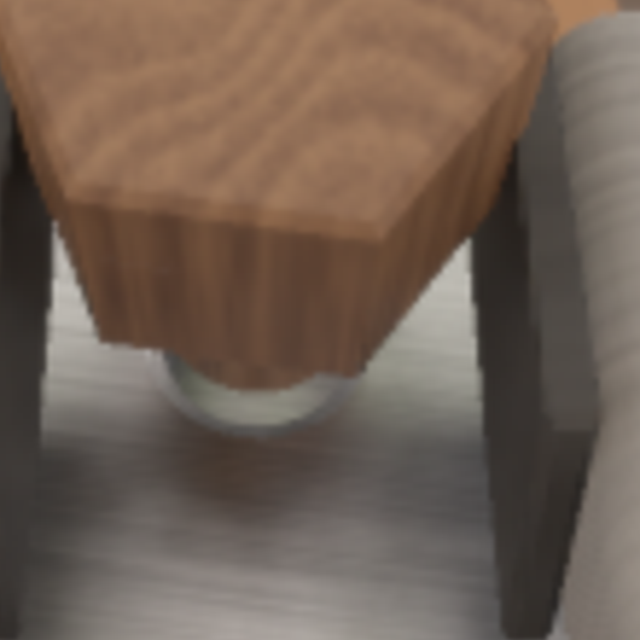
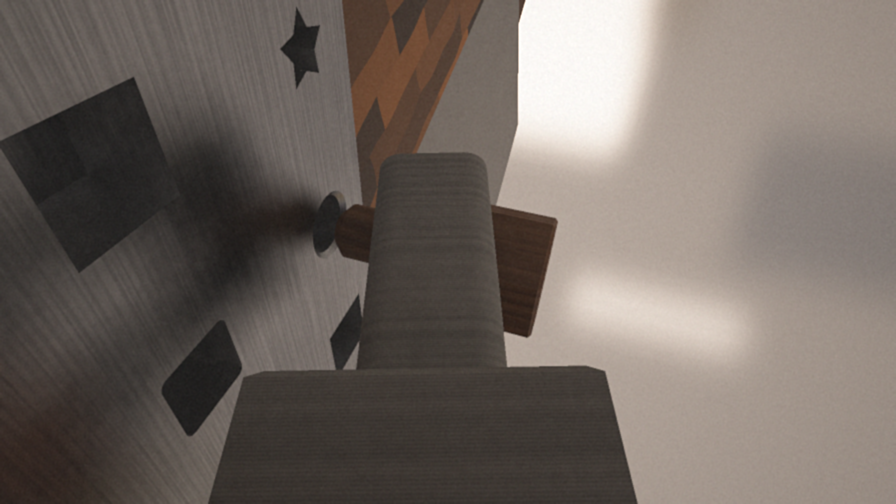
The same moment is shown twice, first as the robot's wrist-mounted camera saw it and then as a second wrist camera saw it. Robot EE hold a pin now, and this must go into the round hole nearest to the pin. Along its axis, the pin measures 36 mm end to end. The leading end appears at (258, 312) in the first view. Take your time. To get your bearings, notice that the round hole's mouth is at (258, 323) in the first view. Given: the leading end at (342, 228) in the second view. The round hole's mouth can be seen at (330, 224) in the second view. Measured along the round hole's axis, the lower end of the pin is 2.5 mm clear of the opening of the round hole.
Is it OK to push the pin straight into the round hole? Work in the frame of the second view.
Yes. It's lined up and straight, so push it straight in.
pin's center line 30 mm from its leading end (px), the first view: (260, 49)
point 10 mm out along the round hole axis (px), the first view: (258, 256)
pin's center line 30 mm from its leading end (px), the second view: (510, 268)
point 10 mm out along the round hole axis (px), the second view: (383, 237)
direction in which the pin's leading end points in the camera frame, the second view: [-0.95, -0.22, 0.22]
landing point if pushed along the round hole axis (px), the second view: (330, 225)
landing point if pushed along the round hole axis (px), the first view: (258, 328)
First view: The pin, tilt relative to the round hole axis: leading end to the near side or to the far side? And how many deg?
0.0°
